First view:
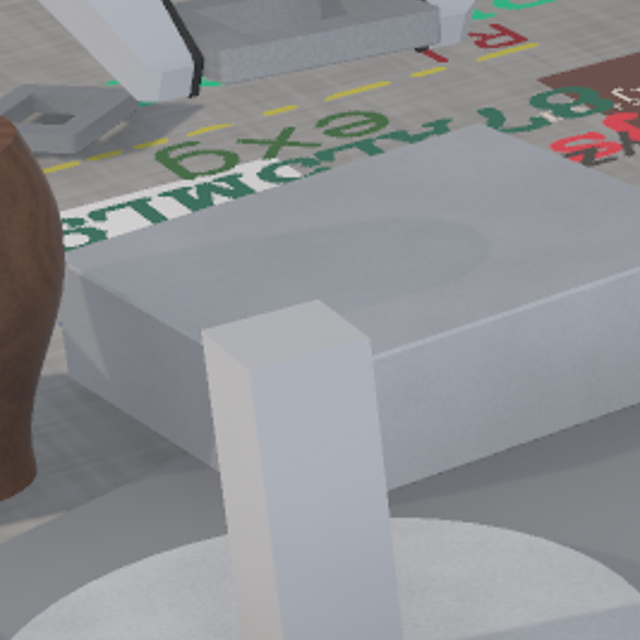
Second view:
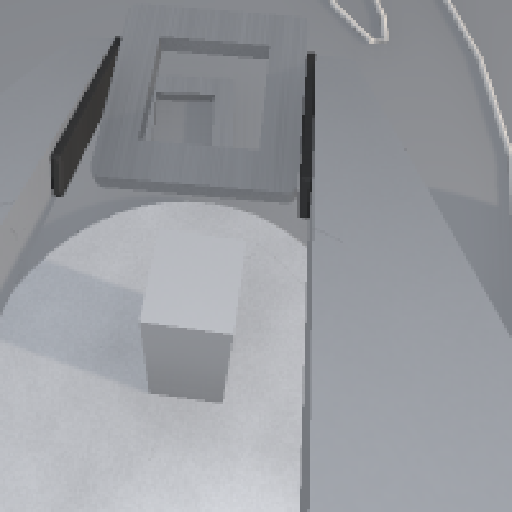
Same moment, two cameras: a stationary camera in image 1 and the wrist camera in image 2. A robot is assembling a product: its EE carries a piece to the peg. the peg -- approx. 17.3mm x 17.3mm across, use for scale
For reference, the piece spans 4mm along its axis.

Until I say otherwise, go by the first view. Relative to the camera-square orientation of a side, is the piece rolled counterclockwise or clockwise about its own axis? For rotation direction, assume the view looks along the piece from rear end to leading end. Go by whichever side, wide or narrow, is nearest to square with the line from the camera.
Counterclockwise

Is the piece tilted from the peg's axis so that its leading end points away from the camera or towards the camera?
Towards

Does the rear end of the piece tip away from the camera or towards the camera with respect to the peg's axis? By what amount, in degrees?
Away, 5°

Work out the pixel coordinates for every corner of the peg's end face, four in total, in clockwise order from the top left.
(201, 330), (318, 299), (369, 338), (249, 370)

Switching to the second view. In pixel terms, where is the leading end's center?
(208, 103)

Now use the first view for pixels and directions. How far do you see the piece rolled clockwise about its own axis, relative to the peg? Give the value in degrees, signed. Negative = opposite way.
-2

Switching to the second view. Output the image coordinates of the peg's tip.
(194, 279)

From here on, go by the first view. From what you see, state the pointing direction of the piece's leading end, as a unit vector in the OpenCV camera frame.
[0.11, 0.94, 0.34]

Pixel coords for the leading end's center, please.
(286, 44)

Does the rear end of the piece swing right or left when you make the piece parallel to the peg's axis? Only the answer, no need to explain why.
Left

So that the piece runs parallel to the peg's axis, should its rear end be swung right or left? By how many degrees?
Left, 2°

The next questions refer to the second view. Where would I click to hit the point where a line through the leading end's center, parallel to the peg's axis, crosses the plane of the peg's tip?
(203, 216)

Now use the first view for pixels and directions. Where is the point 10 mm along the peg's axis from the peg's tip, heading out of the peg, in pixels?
(276, 264)

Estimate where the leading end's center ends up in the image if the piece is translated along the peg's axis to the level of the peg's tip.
(324, 362)

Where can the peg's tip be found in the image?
(284, 334)

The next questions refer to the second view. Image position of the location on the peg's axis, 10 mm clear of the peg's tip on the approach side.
(195, 260)

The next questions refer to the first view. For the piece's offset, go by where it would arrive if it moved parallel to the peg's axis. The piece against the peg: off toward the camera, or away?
toward the camera

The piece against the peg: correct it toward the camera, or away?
away

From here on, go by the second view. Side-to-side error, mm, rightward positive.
1 mm

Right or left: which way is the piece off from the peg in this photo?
It's off to the right.
